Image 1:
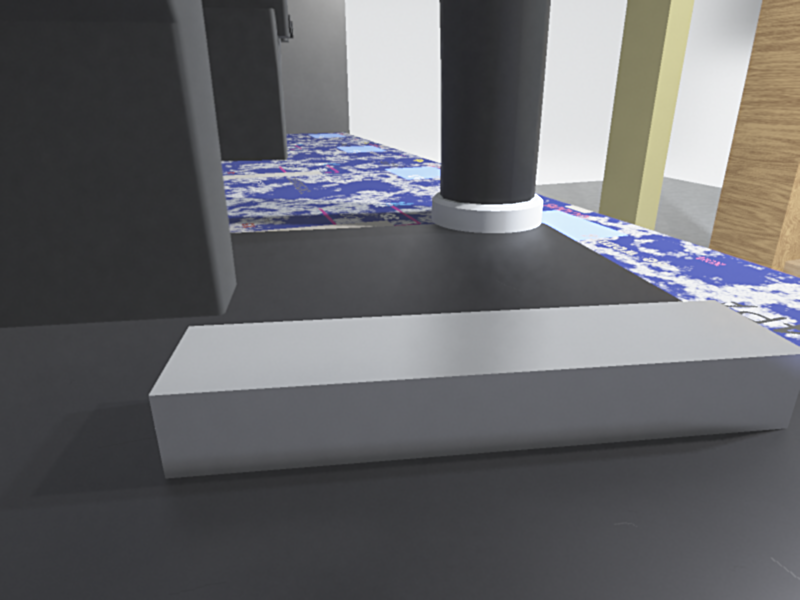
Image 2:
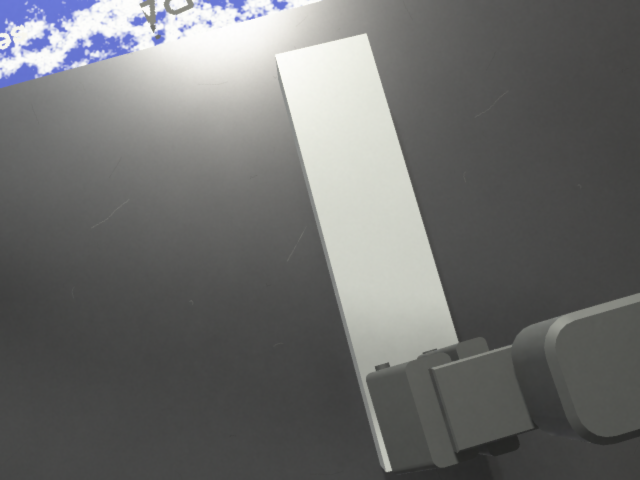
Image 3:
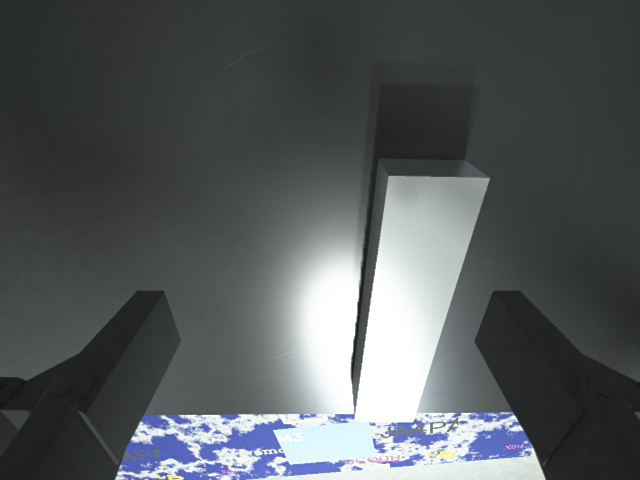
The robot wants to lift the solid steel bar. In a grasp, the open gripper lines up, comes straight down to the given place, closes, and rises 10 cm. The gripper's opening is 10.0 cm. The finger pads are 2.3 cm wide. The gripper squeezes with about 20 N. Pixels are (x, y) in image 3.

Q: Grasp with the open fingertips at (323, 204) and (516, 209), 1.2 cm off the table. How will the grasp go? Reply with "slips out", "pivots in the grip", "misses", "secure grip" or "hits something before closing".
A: pivots in the grip
